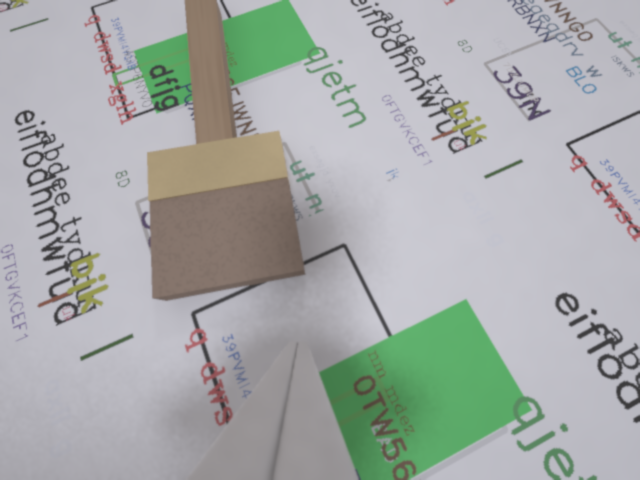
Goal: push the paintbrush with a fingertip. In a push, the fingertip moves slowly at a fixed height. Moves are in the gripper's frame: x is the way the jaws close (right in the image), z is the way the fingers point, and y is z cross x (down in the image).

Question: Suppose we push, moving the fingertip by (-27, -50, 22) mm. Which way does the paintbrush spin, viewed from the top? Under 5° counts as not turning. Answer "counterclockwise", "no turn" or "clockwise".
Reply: no turn
